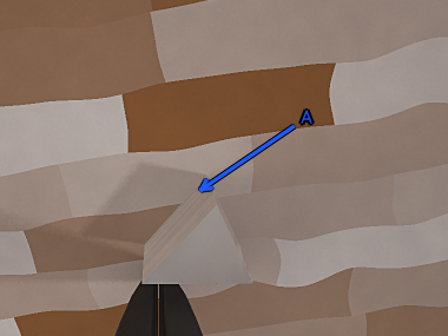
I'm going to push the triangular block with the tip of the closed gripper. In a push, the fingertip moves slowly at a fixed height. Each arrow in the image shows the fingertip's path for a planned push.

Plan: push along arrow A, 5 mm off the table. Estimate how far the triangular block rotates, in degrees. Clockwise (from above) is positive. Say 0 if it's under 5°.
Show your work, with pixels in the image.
The push goes from (293, 126) to (201, 189).
In the image, it goes mostly left.
The center of mass is at (200, 239). Projected to the push's height, it's at (197, 227).
The push's line passes above the center of mass.
Pushing left, above the center of mass, turns it counterclockwise.
Answer: -41
